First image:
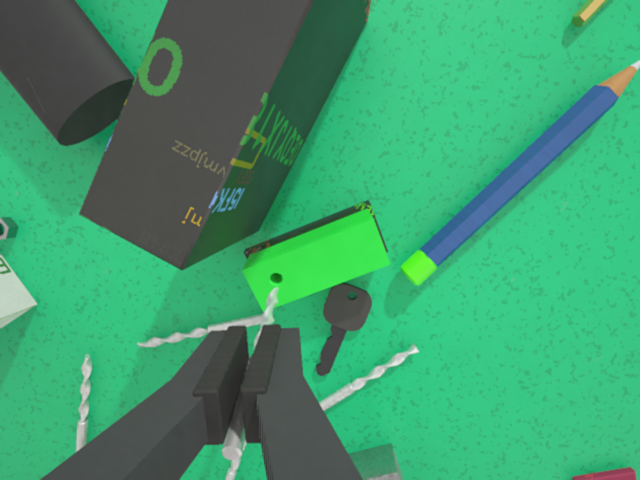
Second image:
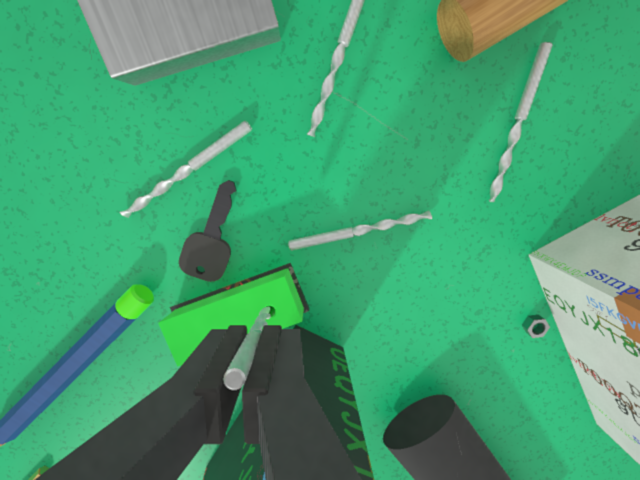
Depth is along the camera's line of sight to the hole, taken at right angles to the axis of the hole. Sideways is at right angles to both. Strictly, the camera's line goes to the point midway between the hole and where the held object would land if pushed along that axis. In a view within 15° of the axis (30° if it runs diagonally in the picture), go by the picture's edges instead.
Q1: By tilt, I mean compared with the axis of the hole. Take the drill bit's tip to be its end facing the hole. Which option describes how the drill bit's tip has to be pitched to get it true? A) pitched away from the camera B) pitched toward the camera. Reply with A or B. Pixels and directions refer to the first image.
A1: A
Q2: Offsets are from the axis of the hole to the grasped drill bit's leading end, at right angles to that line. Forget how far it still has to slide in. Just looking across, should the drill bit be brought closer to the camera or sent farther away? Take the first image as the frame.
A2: closer
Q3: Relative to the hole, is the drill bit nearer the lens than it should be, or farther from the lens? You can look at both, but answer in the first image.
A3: Farther
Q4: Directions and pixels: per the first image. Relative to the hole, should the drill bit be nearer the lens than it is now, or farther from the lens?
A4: Nearer
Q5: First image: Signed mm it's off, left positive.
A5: -0.8 mm
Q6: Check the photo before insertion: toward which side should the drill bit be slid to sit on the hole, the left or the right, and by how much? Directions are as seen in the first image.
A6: The left, 0.8 mm
